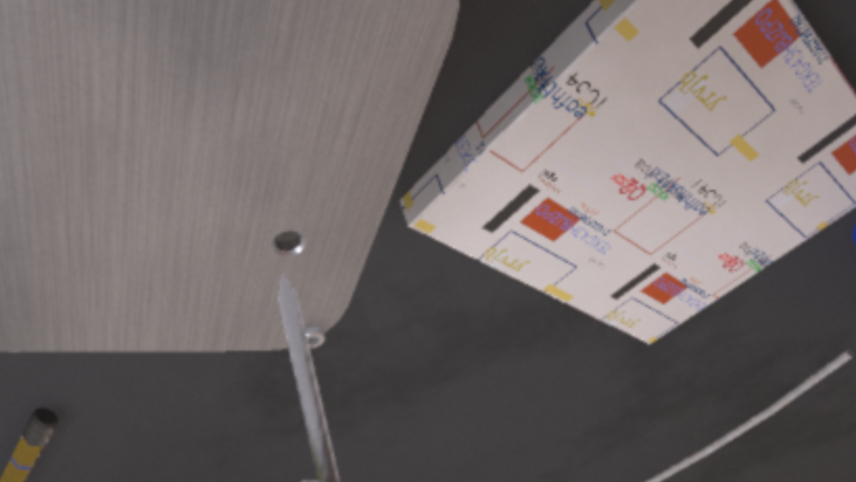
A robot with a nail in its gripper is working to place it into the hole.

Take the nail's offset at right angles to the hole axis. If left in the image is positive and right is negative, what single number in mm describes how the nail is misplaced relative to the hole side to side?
+2.3 mm
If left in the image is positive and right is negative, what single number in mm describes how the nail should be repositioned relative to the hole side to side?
-2.3 mm
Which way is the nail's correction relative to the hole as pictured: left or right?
Right
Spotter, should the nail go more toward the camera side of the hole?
No
